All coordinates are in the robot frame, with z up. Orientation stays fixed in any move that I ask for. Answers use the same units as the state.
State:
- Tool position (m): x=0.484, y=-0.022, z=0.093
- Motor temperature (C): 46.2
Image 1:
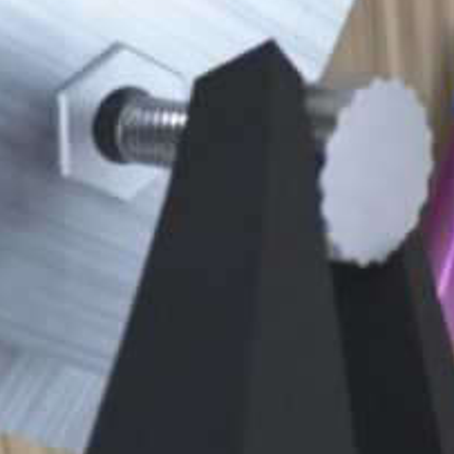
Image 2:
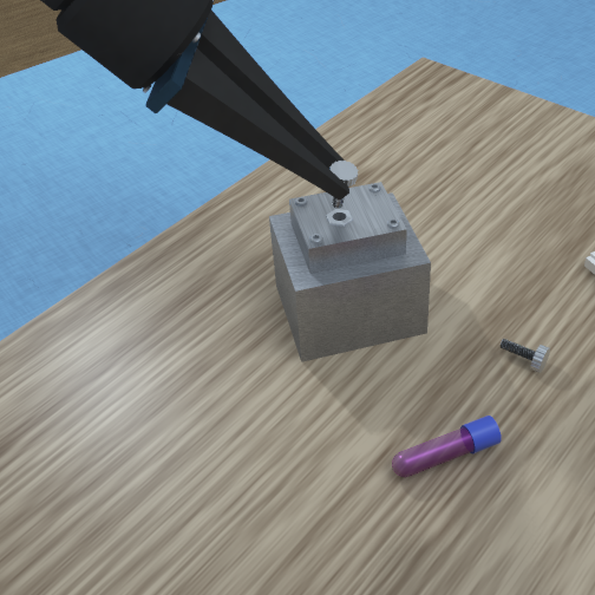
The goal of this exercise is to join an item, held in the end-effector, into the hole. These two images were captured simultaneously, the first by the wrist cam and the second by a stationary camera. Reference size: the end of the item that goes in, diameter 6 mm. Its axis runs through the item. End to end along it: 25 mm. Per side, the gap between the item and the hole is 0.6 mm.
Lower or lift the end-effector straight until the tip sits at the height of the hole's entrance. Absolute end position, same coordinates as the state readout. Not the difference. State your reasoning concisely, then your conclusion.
Now at x=0.484, y=-0.022, z=0.093
Move by x=0.000, y=0.000, z=-0.006
x: 0.484 + 0.000 = 0.484
y: -0.022 + 0.000 = -0.022
z: 0.093 - 0.006 = 0.087
Answer: x=0.484, y=-0.022, z=0.087

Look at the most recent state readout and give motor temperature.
46.2 C
